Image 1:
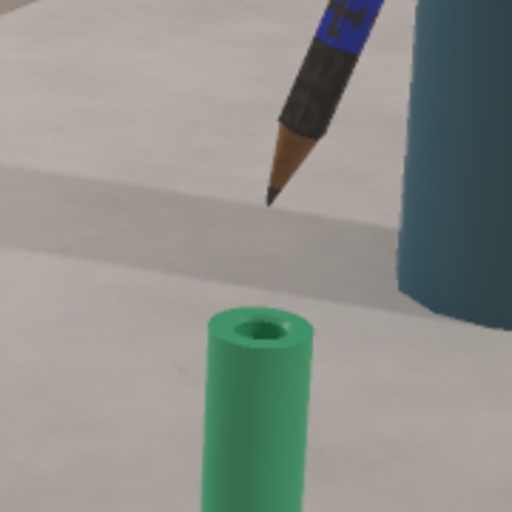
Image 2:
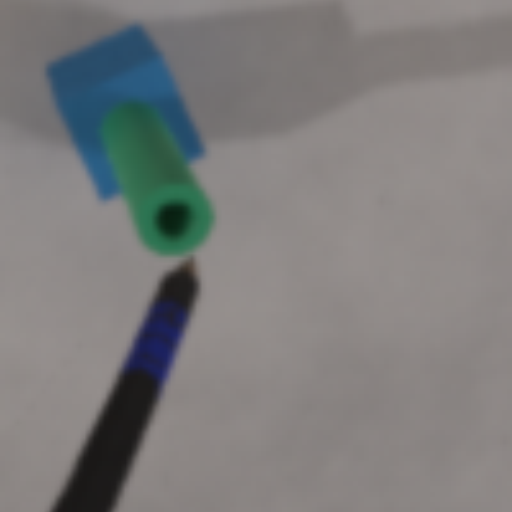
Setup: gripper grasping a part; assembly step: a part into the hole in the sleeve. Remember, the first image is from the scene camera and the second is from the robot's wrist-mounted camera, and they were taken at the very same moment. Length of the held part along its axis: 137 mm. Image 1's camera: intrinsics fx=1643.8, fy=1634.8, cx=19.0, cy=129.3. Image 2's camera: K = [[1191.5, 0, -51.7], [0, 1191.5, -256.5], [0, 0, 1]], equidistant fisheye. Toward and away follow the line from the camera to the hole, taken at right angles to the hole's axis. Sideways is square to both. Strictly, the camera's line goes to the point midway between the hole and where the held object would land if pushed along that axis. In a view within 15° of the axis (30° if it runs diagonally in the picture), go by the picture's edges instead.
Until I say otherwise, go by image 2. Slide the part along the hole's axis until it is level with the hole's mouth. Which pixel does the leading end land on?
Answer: (174, 220)
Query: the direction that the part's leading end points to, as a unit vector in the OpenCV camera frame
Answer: [0.34, 0.01, 0.94]
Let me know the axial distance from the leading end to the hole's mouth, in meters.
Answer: 0.018
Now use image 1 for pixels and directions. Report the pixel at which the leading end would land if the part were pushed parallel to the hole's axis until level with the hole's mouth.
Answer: (261, 327)
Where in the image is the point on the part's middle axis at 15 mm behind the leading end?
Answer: (309, 110)
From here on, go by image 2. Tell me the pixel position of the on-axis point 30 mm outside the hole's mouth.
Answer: (205, 284)
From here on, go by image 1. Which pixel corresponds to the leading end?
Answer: (267, 205)
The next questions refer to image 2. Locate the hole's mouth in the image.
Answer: (175, 220)
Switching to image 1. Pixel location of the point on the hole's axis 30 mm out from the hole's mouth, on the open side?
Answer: (271, 125)
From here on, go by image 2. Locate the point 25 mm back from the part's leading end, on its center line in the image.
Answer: (166, 320)
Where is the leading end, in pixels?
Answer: (192, 257)
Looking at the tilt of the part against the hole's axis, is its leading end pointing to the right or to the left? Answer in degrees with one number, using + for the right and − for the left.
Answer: 18
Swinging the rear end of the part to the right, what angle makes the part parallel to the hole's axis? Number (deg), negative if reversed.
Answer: 18
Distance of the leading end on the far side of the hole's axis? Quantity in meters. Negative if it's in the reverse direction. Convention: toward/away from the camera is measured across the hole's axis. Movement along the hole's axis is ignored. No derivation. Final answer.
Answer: 0.000
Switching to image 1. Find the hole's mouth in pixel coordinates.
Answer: (260, 327)
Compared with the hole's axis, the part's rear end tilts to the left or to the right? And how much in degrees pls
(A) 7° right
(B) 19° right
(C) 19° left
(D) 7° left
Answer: B
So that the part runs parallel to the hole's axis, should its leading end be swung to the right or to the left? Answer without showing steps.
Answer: right
